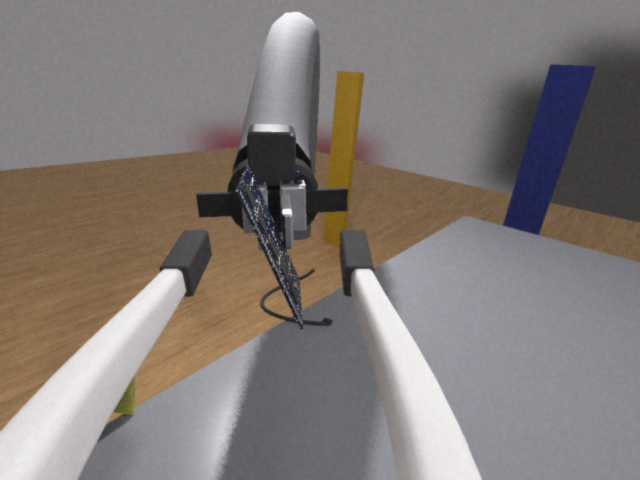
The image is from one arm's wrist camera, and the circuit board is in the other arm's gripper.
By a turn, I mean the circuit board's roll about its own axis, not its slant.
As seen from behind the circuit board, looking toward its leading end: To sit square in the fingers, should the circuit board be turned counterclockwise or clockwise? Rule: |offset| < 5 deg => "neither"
counterclockwise

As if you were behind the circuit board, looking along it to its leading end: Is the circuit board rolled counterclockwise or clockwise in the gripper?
clockwise

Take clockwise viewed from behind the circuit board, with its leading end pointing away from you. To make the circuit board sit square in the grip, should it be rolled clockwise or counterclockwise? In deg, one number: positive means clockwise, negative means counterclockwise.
-20
